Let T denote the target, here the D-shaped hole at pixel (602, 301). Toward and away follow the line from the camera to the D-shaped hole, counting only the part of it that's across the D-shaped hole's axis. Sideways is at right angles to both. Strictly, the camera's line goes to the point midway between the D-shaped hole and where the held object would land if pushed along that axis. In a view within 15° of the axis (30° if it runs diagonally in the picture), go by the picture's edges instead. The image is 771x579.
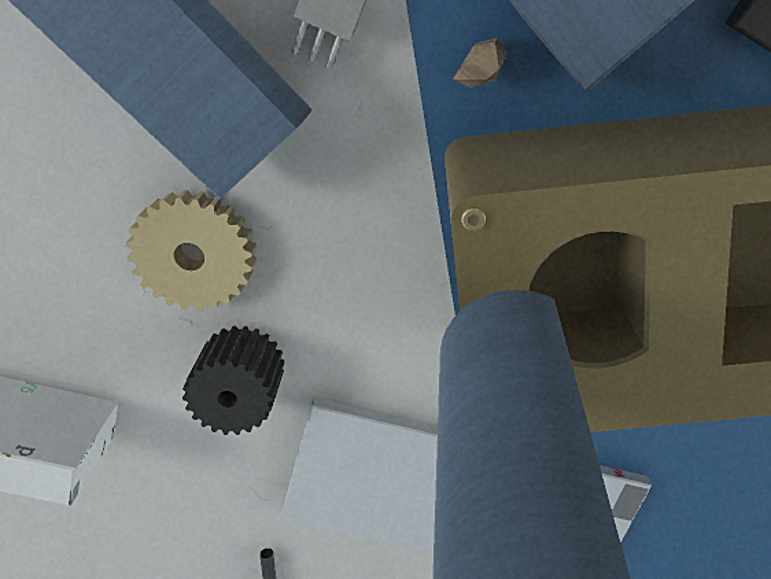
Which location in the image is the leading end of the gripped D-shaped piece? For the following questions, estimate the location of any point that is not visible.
(513, 355)
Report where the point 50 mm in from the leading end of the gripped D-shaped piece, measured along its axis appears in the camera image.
(535, 505)
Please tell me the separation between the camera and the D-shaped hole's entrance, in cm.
18.7 cm
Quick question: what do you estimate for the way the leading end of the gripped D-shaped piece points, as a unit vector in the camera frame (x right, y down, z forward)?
[0.02, -0.41, 0.91]
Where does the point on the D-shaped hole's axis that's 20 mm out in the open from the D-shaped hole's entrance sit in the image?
(622, 342)
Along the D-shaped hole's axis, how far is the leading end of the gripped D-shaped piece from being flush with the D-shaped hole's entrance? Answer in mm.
10.4 mm
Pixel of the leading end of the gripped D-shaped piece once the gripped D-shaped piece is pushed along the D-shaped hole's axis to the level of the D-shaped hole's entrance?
(509, 333)
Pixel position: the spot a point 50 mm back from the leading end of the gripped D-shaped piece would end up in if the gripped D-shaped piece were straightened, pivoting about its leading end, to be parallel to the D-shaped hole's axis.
(545, 503)
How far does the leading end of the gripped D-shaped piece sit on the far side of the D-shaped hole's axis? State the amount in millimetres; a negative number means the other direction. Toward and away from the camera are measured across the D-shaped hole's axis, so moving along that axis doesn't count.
0.5
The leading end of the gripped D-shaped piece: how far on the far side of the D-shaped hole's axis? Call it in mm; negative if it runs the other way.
0.5
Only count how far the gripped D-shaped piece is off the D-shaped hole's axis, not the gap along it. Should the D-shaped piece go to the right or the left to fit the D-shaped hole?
It should go to the right.
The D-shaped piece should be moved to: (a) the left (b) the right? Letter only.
b
